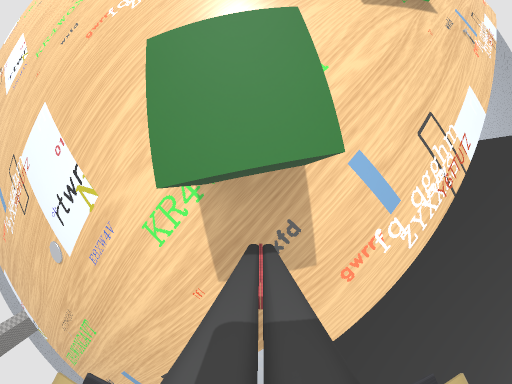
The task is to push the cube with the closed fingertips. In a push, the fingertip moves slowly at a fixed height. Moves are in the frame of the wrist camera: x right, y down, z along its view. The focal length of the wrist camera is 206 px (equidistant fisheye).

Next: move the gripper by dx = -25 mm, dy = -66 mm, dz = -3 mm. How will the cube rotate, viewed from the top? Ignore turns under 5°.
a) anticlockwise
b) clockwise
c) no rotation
b
